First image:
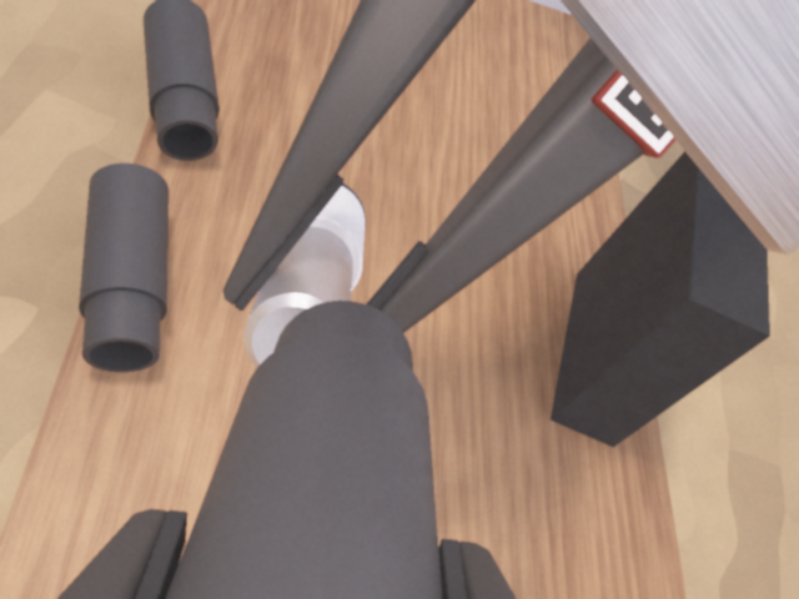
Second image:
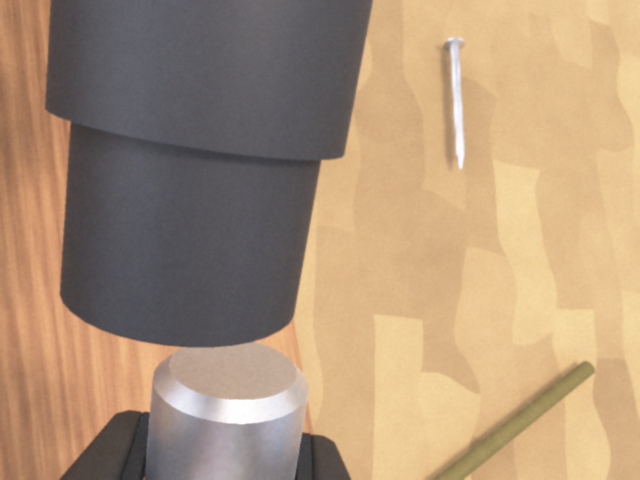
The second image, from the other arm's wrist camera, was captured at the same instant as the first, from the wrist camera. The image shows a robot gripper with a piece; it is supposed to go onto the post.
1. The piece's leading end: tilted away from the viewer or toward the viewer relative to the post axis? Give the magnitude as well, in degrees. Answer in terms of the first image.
0°

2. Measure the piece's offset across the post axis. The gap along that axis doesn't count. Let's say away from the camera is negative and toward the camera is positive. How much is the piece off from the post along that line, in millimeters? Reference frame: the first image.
+3.9 mm

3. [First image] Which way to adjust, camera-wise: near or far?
Far.
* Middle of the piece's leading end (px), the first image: (343, 363)
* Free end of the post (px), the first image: (294, 344)
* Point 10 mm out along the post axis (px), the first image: (288, 369)
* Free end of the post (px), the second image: (234, 366)
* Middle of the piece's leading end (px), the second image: (182, 297)
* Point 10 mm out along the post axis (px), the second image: (242, 294)
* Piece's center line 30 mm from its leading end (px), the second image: (217, 10)
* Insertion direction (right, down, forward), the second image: [-0.15, 0.95, 0.27]
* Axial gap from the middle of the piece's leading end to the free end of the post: 12.1 mm
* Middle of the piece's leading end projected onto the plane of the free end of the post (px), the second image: (173, 393)
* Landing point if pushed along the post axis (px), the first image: (346, 334)
